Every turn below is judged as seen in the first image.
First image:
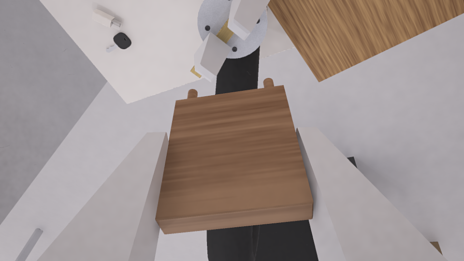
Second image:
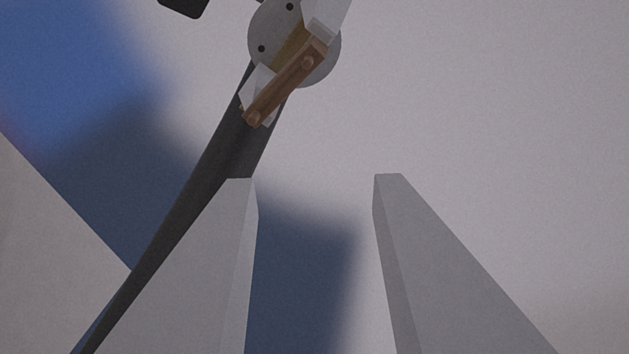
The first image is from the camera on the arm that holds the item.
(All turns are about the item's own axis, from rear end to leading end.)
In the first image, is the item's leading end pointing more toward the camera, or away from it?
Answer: away
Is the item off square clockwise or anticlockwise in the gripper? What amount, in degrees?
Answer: anticlockwise, 8 degrees
